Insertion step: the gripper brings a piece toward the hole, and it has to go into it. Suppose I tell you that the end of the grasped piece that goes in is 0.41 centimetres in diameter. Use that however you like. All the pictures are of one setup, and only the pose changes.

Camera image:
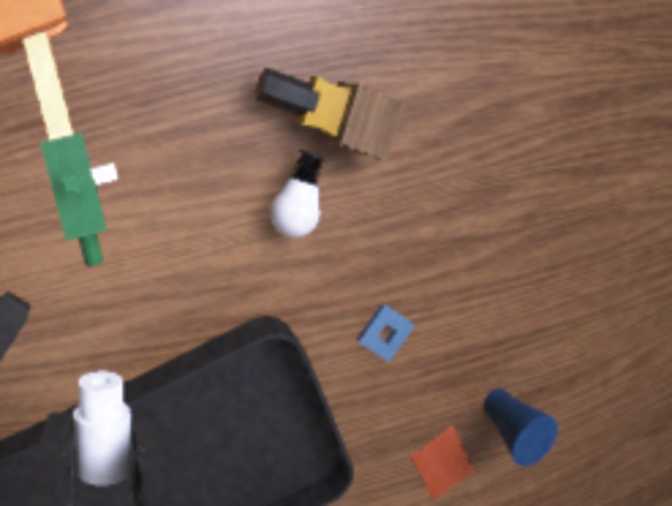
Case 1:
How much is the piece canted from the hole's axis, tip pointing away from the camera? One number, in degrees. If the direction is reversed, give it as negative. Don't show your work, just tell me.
-3

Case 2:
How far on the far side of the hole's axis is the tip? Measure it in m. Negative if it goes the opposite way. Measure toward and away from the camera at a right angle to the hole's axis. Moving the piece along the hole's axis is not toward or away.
0.0014
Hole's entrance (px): [100, 381]

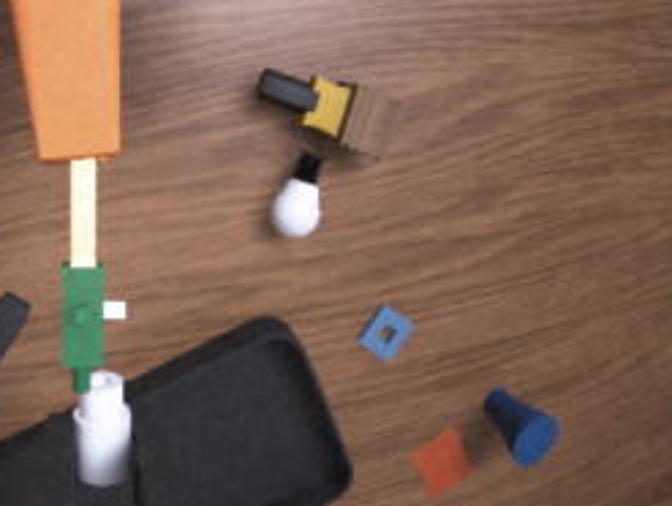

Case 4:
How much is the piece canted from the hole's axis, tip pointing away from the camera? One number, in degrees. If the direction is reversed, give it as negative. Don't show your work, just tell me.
-9

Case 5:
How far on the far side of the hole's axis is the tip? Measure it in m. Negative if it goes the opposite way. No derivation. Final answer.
-0.0054
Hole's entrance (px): [100, 381]

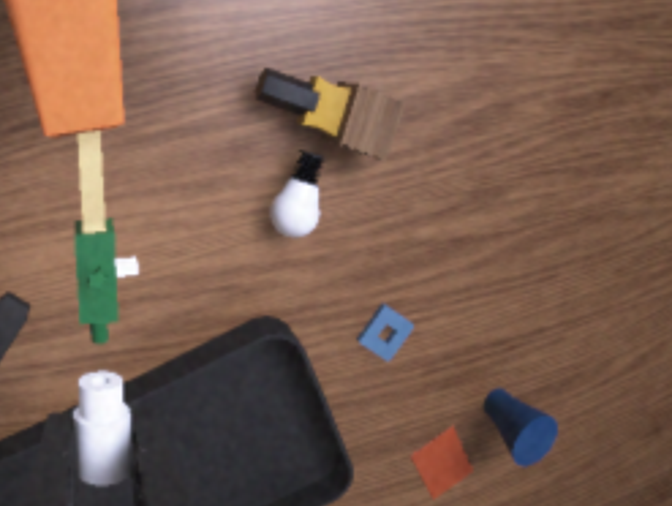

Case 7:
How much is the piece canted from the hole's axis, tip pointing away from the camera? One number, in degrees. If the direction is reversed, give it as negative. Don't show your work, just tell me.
5

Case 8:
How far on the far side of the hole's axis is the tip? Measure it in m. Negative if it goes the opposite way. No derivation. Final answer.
0.0075
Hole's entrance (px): [100, 381]

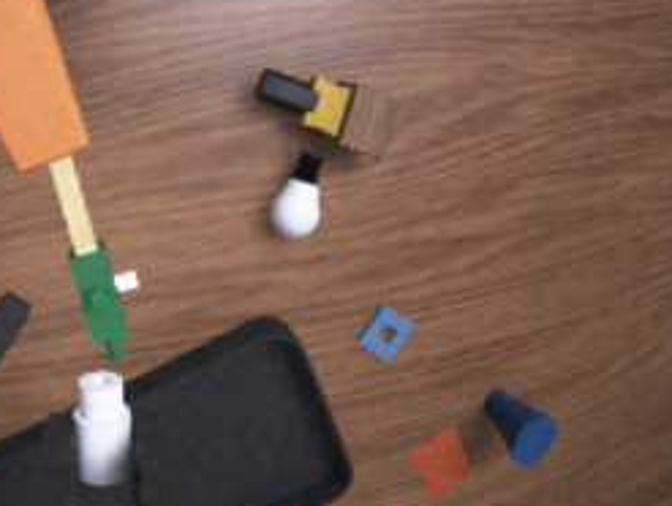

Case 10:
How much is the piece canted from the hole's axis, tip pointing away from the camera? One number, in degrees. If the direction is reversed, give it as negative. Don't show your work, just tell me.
0

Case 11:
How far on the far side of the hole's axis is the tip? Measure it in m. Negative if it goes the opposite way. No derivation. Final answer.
0.0093
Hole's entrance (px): [100, 381]

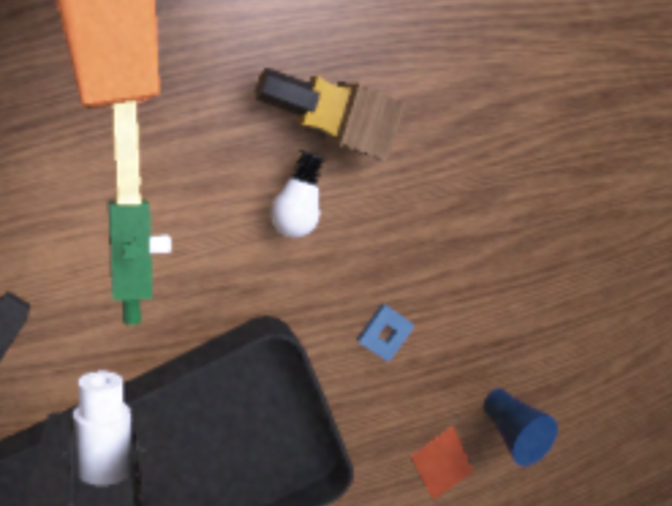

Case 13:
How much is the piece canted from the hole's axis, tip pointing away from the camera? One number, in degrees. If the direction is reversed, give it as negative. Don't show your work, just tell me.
-2

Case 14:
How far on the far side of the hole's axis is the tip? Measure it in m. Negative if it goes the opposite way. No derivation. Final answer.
0.0062
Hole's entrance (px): [100, 381]
